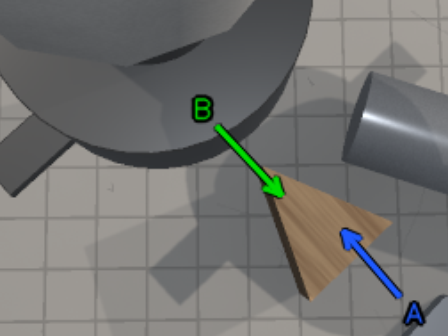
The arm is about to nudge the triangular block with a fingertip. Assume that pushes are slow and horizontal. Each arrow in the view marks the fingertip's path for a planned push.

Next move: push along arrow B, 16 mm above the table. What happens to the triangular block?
It slides along with almost no turn.
